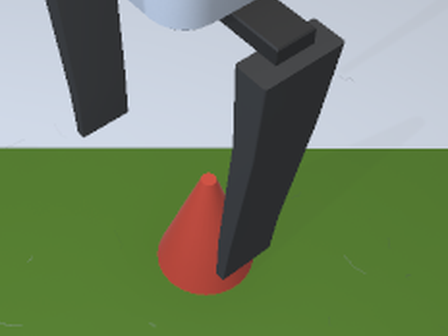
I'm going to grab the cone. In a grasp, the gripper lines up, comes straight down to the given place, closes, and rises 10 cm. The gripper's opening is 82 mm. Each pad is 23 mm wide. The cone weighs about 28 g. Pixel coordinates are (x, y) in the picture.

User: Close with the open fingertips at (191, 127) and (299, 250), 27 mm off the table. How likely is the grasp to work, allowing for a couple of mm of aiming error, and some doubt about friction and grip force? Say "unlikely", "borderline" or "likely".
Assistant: unlikely
